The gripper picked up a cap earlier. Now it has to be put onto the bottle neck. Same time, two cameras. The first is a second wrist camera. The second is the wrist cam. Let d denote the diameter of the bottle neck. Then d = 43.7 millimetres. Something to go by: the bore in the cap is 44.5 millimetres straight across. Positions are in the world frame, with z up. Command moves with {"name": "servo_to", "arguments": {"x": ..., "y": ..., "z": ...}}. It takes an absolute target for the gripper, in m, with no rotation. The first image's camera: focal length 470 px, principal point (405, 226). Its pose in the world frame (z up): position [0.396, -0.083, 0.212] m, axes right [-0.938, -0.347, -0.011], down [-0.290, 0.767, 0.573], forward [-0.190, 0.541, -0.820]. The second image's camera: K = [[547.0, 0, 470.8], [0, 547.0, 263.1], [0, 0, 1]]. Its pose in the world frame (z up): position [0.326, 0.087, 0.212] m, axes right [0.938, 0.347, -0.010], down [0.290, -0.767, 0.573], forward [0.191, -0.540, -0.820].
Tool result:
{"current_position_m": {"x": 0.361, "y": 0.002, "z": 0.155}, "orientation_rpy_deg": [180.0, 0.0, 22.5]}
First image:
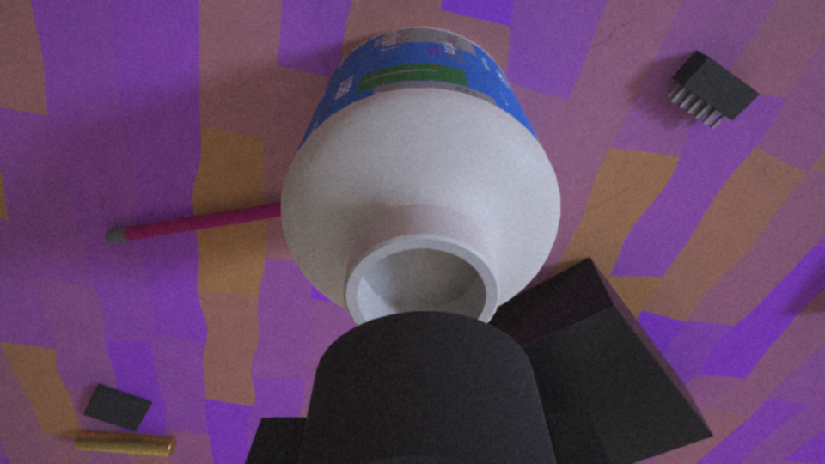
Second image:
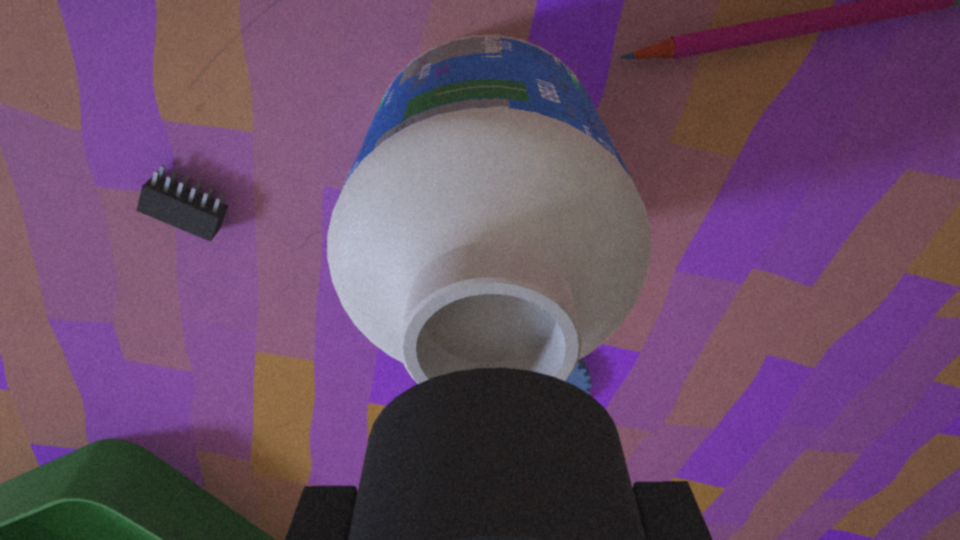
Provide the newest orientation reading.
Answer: [180.0, 0.0, 22.5]
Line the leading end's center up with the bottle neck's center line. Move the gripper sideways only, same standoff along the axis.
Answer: {"name": "servo_to", "arguments": {"x": 0.361, "y": 0.002, "z": 0.155}}
